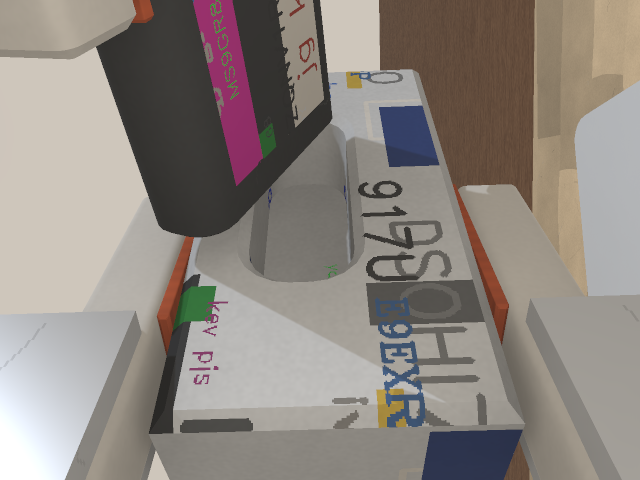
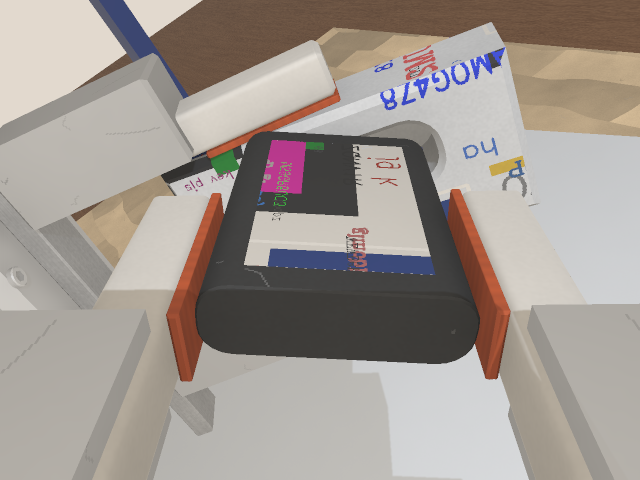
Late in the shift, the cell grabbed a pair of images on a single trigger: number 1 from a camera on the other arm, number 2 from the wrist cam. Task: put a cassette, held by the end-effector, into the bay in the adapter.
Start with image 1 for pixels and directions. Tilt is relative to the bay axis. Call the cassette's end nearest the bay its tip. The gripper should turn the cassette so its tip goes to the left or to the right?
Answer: So the tip goes to the left.
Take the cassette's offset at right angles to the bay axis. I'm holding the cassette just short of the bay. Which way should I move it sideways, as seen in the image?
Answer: Right.
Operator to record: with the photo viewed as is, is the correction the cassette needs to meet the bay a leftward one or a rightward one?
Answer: Rightward
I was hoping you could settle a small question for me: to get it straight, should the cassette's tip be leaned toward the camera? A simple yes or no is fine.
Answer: No
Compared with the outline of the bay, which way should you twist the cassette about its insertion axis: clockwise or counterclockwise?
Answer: Twist it counterclockwise.
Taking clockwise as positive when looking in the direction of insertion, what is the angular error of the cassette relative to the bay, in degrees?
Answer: 26°
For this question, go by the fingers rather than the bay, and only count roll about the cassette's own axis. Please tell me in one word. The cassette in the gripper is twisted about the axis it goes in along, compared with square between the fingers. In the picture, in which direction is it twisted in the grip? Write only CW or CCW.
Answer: CW
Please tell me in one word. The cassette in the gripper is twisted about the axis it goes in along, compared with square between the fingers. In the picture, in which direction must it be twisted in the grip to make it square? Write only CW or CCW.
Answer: CCW
